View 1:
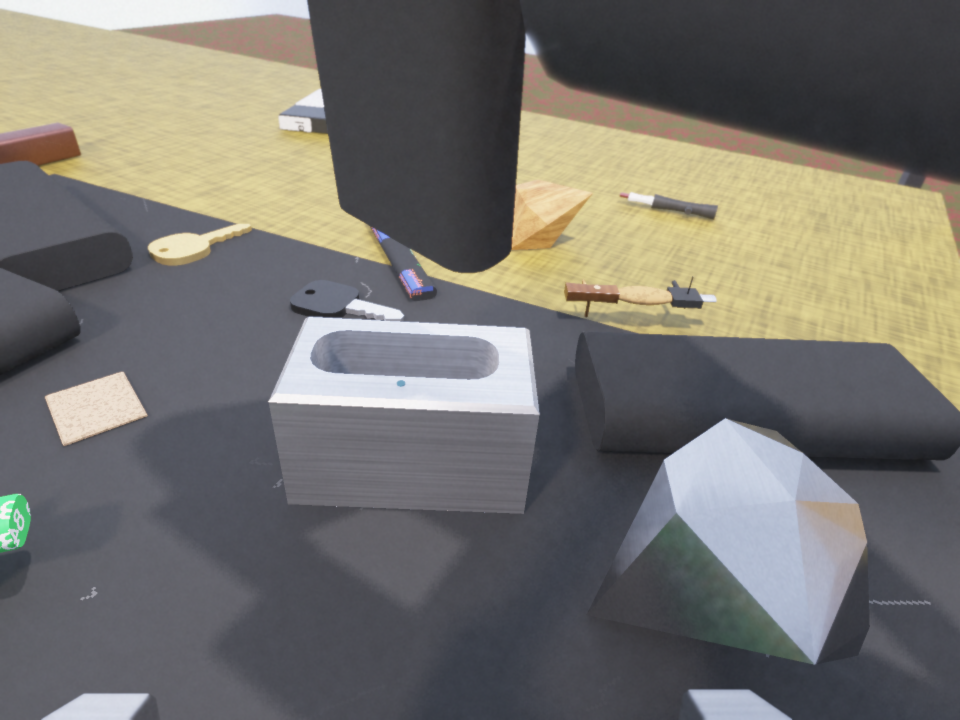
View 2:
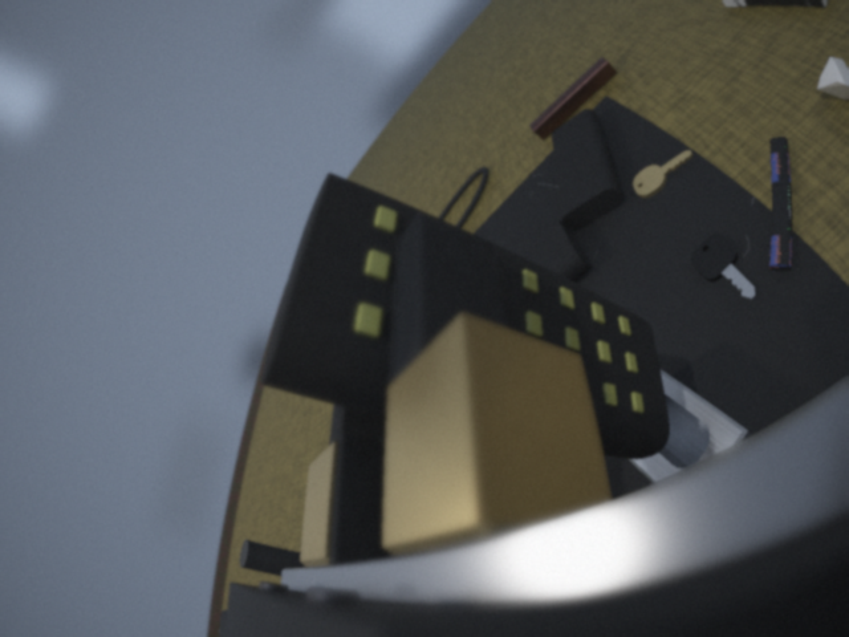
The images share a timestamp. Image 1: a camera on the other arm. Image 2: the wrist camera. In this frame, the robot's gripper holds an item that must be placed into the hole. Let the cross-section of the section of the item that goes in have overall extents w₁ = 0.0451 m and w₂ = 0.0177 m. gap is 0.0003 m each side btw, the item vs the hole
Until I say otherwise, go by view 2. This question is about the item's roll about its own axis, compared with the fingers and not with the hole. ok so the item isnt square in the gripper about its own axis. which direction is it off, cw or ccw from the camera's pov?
cw
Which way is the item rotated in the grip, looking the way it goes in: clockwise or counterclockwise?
clockwise
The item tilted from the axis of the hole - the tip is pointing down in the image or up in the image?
up
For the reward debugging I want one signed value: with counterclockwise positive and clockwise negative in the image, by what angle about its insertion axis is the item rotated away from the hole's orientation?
-41°
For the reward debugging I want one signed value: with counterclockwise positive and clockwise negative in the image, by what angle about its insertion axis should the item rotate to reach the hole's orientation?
41°
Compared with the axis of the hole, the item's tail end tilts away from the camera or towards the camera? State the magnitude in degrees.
away, 3°
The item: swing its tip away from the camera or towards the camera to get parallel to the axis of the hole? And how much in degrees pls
away, 3°
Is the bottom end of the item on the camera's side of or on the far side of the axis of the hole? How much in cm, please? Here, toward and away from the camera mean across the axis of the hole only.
camera's side, 0.4 cm
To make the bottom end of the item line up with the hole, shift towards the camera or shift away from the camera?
away
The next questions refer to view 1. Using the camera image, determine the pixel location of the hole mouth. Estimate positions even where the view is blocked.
(406, 353)
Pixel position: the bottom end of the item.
(421, 224)
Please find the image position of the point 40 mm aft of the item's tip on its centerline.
(411, 26)
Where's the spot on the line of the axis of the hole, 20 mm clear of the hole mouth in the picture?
(405, 281)
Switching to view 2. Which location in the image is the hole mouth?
(659, 420)
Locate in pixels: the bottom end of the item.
(638, 386)
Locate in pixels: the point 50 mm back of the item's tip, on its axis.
(517, 344)
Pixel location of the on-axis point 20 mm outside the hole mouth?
(636, 406)
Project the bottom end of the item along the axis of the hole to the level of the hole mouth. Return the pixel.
(675, 410)
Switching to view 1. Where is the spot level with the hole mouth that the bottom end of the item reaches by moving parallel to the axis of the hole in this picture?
(421, 339)
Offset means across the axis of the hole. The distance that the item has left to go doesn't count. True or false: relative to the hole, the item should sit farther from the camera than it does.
False
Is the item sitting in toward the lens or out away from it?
out
